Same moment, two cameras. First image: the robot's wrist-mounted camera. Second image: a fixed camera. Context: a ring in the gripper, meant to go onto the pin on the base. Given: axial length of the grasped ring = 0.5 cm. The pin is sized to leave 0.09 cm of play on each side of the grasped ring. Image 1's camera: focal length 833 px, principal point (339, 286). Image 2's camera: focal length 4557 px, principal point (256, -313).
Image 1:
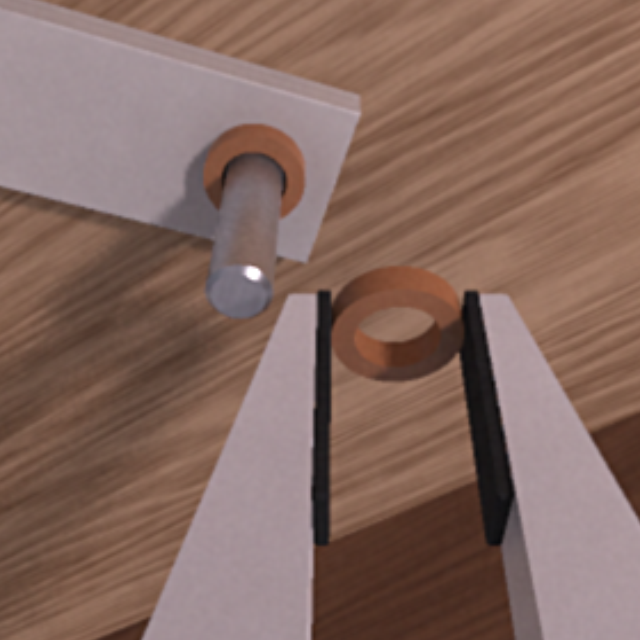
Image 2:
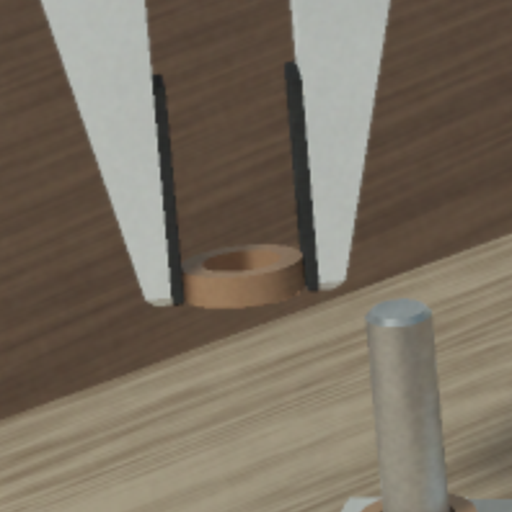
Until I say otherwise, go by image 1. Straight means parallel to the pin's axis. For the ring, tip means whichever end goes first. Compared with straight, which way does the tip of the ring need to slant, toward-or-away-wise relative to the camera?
Away from the camera
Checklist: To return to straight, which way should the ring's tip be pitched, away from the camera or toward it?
The tip should be pitched 5° away from the camera.
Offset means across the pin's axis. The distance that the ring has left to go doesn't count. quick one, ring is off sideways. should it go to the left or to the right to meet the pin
to the left
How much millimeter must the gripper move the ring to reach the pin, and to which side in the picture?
22.2 mm to the left
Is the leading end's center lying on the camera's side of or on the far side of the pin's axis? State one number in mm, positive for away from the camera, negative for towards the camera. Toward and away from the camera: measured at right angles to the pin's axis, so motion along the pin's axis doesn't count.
-2.1
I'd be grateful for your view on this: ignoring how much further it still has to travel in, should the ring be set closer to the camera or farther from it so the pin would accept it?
farther
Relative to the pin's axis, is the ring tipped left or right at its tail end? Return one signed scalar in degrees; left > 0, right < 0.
0
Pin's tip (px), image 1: (238, 296)
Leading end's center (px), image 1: (395, 313)
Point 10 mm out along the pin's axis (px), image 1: (232, 342)
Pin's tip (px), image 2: (398, 308)
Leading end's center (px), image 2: (244, 292)
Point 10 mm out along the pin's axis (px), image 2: (392, 245)
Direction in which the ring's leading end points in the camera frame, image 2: [0.10, 0.99, 0.13]
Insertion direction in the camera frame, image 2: [0.09, 0.97, 0.22]
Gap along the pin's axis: 5.7 mm
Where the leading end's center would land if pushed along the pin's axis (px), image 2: (248, 329)
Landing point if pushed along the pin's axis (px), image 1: (392, 287)
